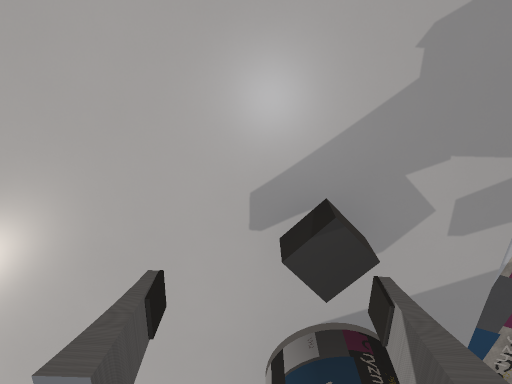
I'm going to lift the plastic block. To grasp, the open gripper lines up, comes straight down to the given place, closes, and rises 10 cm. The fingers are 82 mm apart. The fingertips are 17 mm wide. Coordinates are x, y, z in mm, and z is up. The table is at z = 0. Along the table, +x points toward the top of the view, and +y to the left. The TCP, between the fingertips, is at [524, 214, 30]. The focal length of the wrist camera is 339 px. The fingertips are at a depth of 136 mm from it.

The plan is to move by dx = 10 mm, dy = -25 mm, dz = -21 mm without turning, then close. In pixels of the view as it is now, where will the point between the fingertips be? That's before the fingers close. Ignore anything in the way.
[322, 244]

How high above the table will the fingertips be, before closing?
9 mm

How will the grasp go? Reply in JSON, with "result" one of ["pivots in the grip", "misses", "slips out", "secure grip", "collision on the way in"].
{"result": "secure grip"}

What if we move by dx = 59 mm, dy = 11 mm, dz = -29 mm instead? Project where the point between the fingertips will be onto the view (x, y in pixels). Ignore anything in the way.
[242, 130]

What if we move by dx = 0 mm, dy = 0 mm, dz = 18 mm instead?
[268, 323]

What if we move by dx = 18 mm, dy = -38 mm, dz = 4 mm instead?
[371, 256]

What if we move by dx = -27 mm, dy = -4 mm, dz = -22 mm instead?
[273, 311]

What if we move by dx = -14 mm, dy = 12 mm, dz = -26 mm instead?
[241, 282]

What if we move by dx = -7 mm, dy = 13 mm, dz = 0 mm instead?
[234, 304]
